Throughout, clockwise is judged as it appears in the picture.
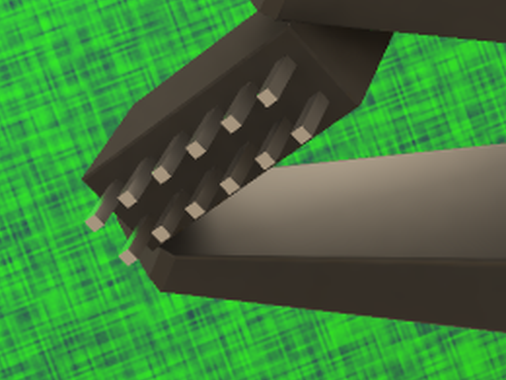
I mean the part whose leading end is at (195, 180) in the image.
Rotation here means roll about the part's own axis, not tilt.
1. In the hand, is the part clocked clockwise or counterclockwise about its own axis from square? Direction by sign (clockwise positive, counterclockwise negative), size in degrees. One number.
26
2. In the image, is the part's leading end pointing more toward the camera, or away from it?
toward
